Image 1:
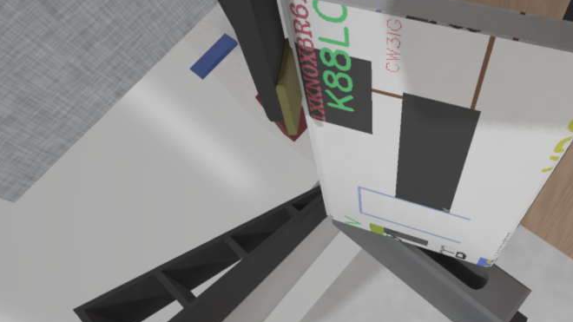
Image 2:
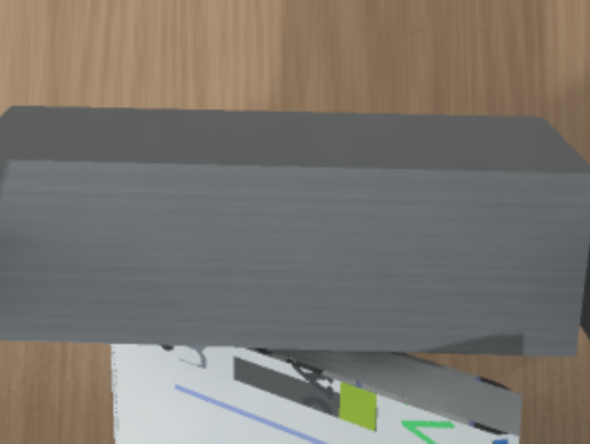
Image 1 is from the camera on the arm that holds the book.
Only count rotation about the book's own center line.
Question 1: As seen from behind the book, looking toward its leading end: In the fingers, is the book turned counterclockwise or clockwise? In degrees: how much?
20 degrees clockwise

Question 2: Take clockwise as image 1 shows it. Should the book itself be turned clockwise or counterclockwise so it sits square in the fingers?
counterclockwise

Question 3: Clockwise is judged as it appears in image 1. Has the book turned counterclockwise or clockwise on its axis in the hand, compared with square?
clockwise

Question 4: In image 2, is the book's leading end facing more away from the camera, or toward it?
toward
